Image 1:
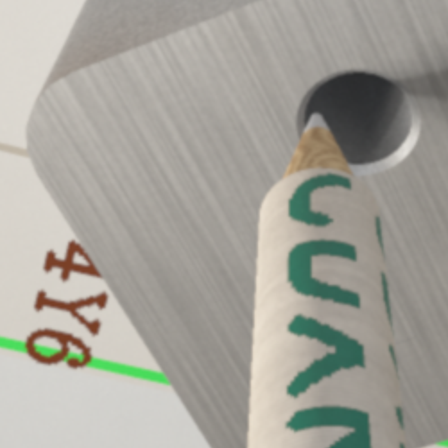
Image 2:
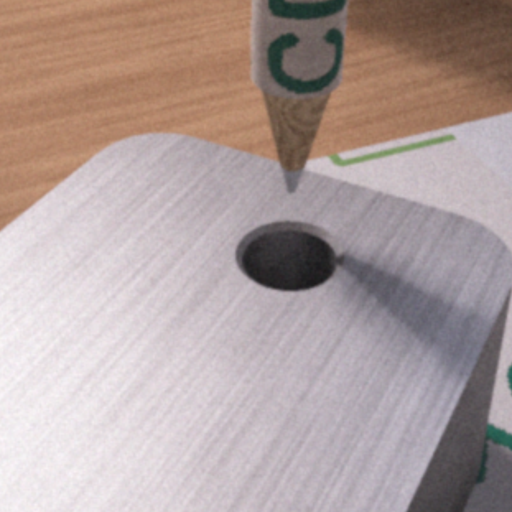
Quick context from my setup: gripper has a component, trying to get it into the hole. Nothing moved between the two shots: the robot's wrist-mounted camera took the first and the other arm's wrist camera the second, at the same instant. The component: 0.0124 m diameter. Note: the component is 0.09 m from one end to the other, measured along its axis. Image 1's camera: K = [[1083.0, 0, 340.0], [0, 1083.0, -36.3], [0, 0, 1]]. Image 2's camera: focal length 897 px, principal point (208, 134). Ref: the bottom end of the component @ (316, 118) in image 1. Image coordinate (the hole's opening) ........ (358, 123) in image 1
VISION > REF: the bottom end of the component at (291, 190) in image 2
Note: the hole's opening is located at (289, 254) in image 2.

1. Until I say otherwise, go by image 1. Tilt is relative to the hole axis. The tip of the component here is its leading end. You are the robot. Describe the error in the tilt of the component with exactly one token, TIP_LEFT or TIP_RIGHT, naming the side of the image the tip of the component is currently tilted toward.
TIP_LEFT

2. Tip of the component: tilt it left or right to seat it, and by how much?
Right by 2°

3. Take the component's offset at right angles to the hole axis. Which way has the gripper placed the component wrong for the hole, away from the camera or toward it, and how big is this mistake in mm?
Toward the camera, 5 mm.

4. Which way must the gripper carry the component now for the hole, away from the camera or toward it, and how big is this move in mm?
Away from the camera, 5 mm.

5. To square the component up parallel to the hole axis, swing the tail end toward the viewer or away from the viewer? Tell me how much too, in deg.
0 degrees

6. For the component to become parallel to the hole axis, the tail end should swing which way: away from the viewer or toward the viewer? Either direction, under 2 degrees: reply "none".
none
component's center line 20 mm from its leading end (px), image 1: (319, 219)
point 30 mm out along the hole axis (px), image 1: (362, 280)
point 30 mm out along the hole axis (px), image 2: (290, 72)
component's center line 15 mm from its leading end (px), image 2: (295, 105)
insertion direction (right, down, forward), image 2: [0.04, 0.85, 0.53]
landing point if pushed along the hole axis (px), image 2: (291, 224)
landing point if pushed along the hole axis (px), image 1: (317, 91)
